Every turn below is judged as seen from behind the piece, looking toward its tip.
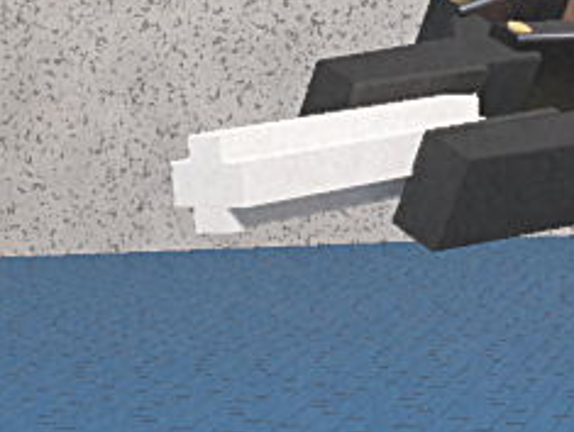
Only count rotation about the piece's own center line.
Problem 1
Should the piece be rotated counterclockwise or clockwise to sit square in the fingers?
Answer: Counterclockwise
